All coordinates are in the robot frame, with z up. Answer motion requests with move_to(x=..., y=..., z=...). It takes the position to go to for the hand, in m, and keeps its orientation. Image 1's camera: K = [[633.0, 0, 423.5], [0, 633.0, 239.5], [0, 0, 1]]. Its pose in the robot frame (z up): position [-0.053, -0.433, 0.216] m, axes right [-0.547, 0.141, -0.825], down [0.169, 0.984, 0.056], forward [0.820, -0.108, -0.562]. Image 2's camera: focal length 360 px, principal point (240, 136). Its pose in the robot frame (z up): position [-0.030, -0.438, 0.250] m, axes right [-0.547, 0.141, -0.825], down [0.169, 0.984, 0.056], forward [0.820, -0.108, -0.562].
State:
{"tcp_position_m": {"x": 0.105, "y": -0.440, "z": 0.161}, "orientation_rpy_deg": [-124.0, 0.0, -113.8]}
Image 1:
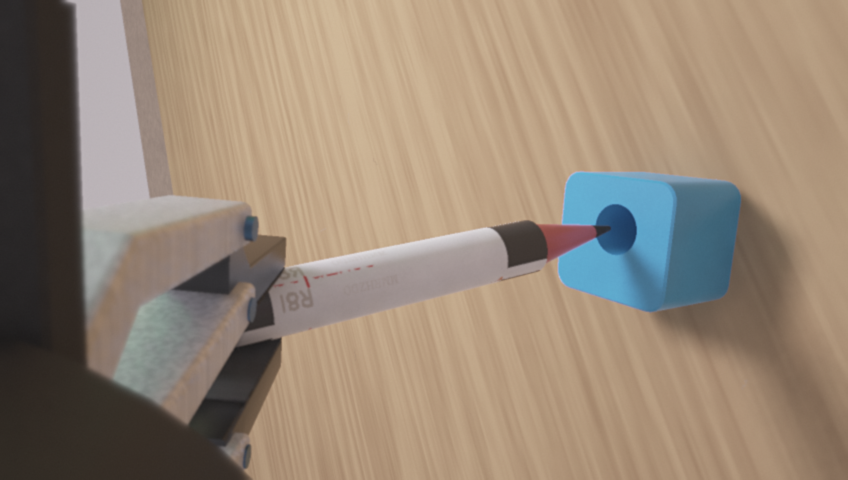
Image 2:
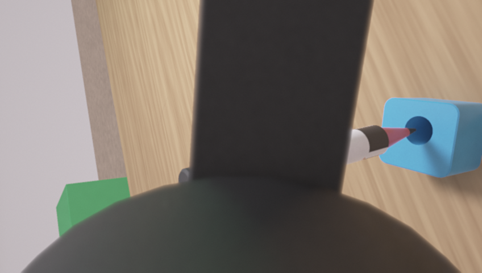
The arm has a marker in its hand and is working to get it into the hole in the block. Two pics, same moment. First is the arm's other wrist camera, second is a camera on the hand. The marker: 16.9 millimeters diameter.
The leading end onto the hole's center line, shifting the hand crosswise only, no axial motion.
move_to(x=0.104, y=-0.439, z=0.161)
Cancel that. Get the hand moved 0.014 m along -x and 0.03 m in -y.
move_to(x=0.091, y=-0.470, z=0.161)
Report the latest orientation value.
[-124.0, 0.0, -113.8]
